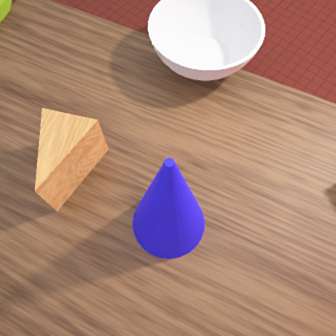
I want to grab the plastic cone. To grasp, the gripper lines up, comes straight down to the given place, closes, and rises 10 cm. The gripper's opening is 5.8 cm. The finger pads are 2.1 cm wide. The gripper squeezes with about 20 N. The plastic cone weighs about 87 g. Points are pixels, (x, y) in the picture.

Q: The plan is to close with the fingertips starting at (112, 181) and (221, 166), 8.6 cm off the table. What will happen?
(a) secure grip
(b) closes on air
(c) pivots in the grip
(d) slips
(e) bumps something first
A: a
